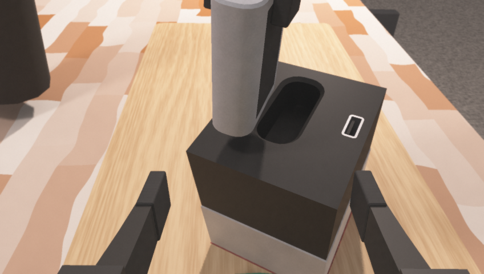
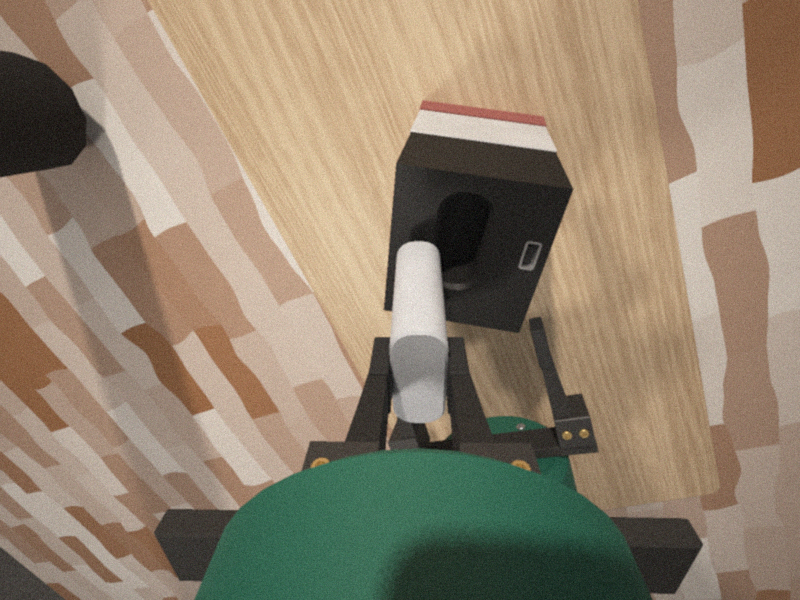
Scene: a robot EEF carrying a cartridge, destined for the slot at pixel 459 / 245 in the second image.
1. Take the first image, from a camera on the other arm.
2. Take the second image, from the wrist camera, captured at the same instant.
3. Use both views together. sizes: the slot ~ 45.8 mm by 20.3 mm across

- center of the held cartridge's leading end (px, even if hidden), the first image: [245, 103]
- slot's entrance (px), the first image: [289, 107]
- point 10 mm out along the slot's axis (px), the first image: [290, 92]
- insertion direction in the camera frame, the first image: [0.07, 0.67, 0.74]
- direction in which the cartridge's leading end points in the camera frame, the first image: [-0.05, 0.66, 0.75]
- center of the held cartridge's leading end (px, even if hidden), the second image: [418, 284]
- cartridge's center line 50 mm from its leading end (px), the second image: [418, 361]
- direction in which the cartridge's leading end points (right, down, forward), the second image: [0.03, -0.58, 0.81]
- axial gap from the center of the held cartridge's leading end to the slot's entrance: 1.14 cm
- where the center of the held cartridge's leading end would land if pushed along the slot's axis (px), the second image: [421, 270]
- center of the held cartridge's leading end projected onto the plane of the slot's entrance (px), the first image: [246, 120]
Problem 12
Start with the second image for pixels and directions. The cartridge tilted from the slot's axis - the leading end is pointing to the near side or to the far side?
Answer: far side
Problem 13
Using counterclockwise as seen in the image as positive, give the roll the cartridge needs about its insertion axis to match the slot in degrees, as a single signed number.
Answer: -7
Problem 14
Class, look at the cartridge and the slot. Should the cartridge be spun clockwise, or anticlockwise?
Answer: clockwise
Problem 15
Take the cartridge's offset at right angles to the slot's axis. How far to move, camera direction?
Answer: 16.4 mm toward the camera.
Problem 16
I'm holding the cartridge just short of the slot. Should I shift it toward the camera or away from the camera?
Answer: I should shift it toward the camera.
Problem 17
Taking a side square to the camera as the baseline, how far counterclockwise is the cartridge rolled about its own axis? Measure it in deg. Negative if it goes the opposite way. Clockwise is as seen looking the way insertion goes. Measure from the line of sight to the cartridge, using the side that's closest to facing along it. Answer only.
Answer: 0
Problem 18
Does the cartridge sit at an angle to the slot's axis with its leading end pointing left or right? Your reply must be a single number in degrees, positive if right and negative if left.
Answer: -7
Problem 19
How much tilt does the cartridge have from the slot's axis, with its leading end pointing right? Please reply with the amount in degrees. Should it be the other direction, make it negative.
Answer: -7
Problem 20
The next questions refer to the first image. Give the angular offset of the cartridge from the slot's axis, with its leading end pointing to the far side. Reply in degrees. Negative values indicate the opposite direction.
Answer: 1
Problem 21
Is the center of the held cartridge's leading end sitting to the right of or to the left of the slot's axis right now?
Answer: left
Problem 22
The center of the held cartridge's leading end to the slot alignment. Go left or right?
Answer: right
